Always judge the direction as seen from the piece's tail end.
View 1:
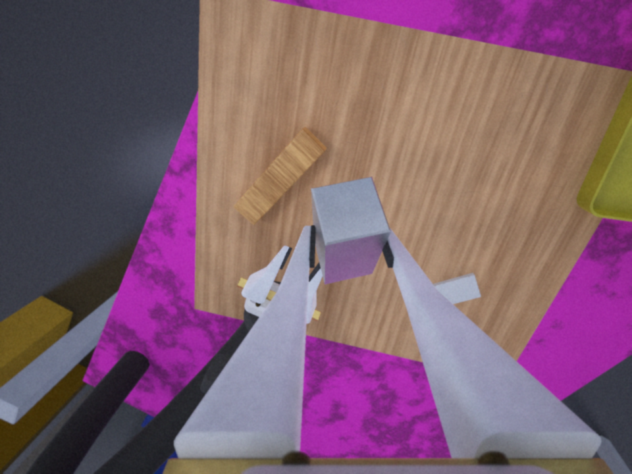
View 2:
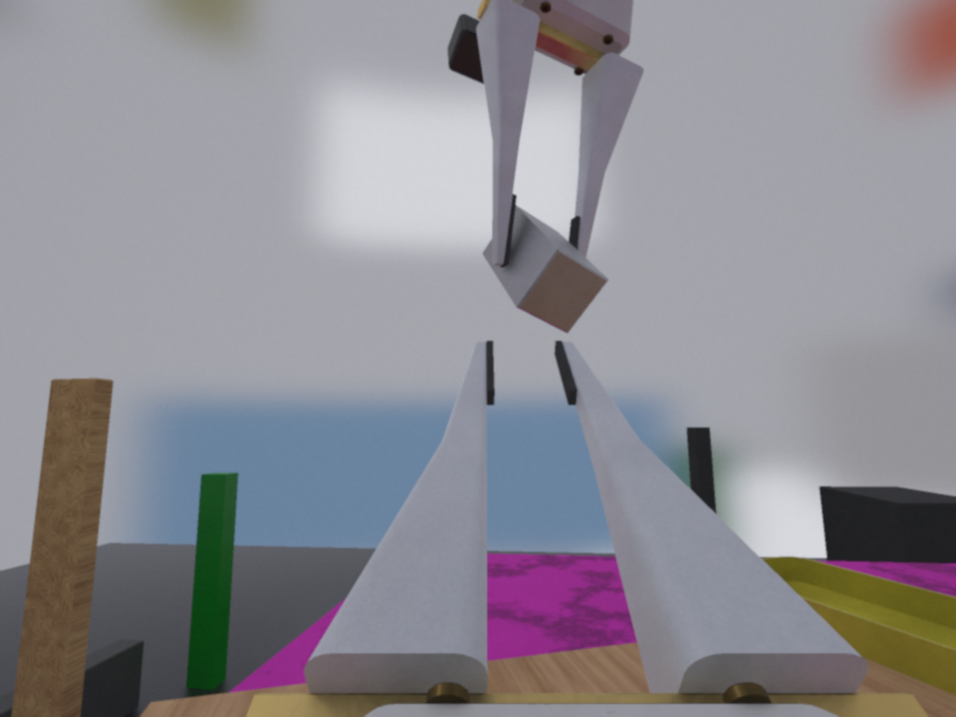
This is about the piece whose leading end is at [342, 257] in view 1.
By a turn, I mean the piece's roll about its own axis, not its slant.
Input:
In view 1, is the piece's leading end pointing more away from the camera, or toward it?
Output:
away
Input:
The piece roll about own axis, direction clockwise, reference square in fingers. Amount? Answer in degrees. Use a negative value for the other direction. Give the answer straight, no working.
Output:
-13
